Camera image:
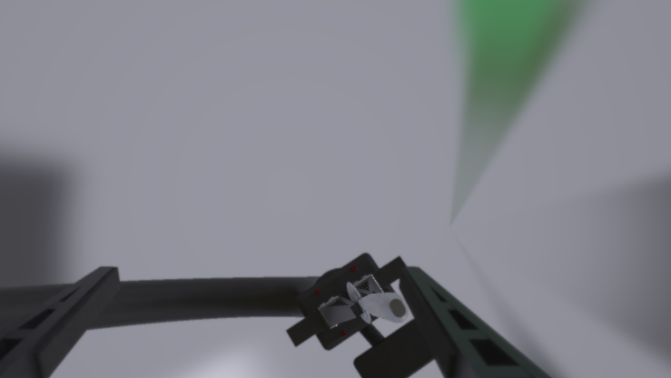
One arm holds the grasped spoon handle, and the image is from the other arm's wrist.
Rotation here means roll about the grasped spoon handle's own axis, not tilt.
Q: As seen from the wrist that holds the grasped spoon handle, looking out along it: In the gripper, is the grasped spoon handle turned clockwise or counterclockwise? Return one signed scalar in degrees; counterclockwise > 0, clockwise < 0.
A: 5.7

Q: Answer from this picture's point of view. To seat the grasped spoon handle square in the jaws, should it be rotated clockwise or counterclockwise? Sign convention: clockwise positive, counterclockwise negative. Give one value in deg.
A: -5.7
